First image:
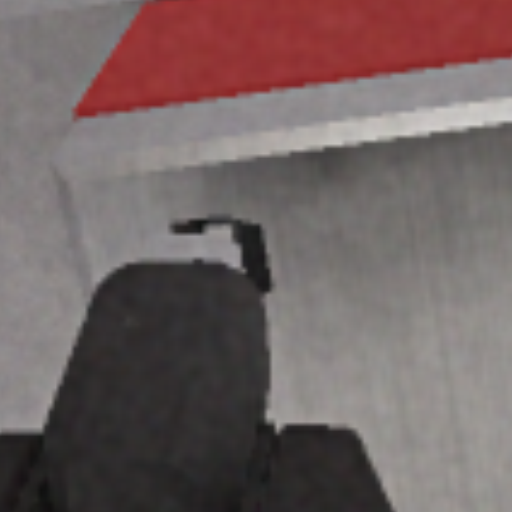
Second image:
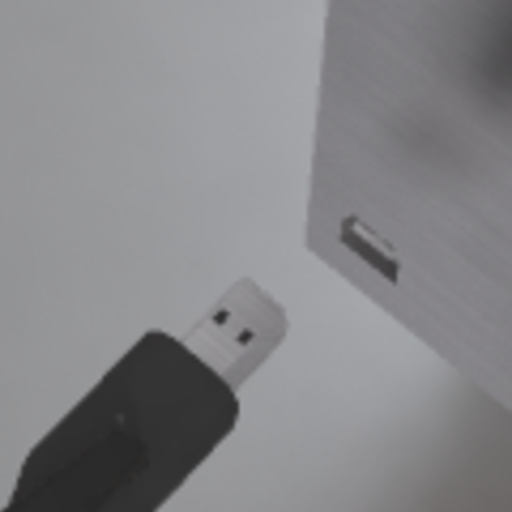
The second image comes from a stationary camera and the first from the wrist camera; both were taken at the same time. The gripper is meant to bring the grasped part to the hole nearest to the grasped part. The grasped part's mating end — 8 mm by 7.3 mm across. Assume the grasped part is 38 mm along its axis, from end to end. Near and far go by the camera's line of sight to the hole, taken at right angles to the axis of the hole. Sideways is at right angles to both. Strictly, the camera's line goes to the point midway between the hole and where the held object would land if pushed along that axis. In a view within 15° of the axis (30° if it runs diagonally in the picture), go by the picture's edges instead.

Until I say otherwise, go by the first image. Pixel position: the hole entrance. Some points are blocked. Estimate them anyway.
[223, 263]

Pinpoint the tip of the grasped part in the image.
[198, 279]

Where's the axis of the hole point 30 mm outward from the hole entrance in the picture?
[178, 406]

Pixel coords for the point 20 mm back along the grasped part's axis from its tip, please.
[169, 391]

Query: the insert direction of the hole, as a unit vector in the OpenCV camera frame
[0.00, -0.45, 0.89]

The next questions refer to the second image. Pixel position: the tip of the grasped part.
[262, 305]

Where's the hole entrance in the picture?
[369, 246]

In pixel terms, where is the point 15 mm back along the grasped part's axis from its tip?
[175, 396]

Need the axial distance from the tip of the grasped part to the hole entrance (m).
0.014

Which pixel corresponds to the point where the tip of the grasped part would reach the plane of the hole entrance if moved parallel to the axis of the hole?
[344, 224]

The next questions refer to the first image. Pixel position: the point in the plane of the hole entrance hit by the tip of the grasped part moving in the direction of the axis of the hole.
[218, 221]

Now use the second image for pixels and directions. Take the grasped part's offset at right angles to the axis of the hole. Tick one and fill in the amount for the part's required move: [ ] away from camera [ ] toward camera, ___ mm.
Toward camera, 1 mm

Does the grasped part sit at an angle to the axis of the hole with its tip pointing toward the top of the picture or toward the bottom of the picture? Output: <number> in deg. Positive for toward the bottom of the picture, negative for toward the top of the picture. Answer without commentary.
-2

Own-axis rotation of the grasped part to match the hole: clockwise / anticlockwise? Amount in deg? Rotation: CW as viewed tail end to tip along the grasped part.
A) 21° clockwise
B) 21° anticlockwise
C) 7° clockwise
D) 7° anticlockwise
D

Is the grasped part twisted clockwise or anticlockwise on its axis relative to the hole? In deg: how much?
7° clockwise
